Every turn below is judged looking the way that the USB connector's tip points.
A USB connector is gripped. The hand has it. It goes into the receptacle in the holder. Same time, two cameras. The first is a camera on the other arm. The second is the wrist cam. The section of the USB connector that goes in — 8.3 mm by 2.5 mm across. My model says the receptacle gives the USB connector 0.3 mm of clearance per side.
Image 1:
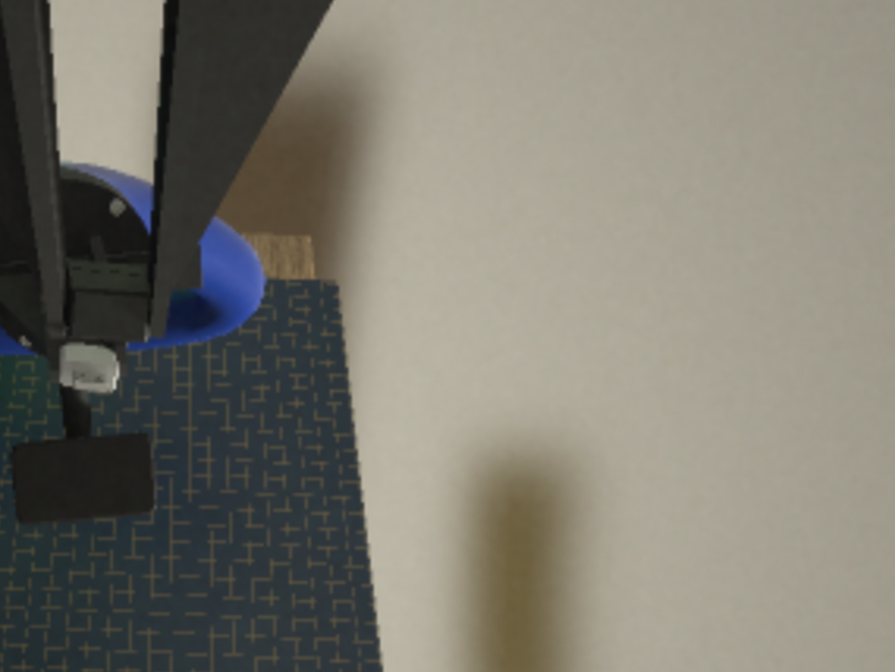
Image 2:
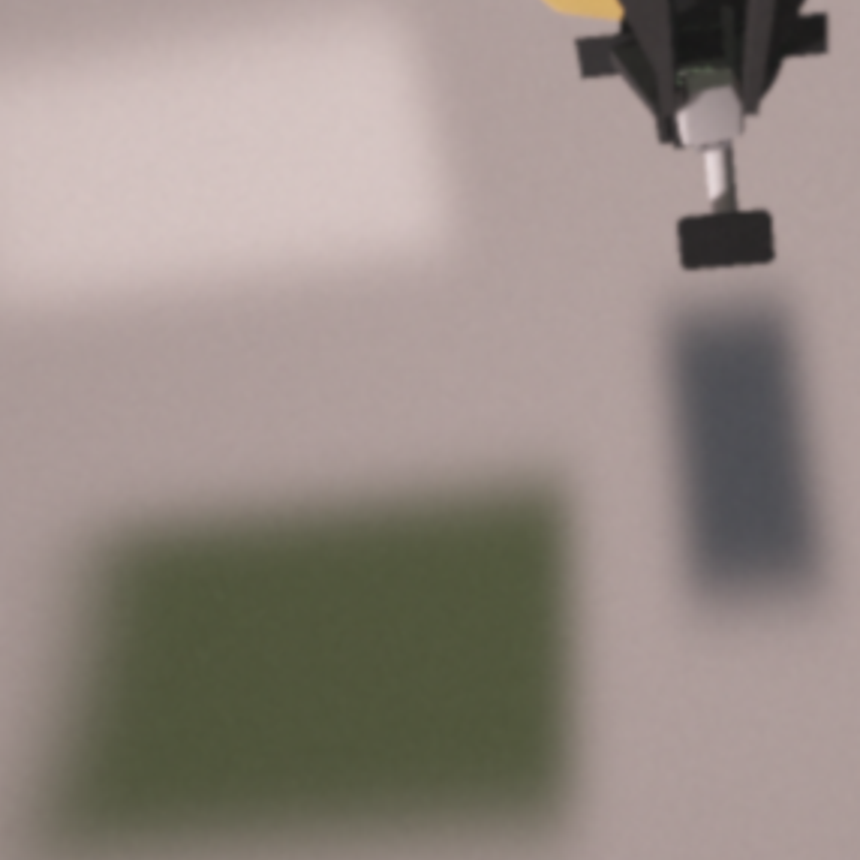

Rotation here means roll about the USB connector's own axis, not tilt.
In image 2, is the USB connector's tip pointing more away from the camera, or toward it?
away
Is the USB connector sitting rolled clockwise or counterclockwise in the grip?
counterclockwise
